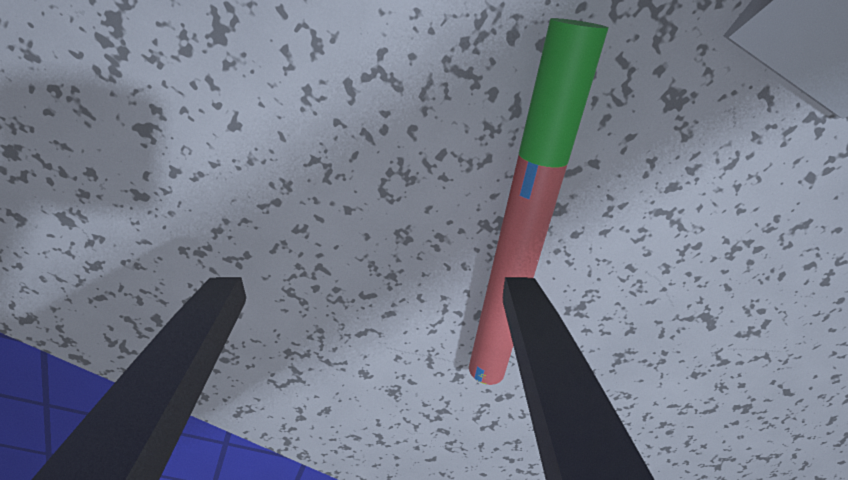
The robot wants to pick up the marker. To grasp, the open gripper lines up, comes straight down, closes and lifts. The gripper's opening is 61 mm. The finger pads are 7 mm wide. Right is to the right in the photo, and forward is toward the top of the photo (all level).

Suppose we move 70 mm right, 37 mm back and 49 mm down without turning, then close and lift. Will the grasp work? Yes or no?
No

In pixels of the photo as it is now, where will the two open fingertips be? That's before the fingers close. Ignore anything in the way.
(497, 284) and (661, 284)
